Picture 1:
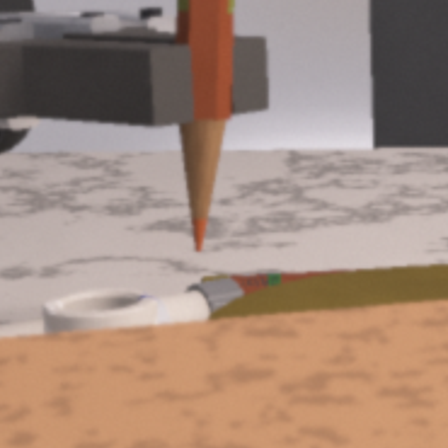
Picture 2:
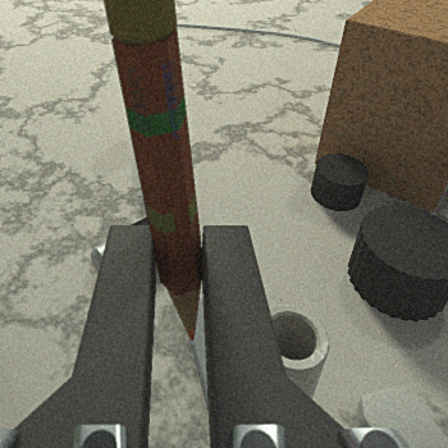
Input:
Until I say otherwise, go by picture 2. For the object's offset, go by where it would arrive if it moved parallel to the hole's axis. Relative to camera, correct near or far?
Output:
Far

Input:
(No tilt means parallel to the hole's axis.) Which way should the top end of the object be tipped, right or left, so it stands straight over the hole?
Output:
It should be tipped right.

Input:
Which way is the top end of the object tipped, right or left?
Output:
It's tipped left.

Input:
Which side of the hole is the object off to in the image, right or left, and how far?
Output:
Left, 23.7 mm
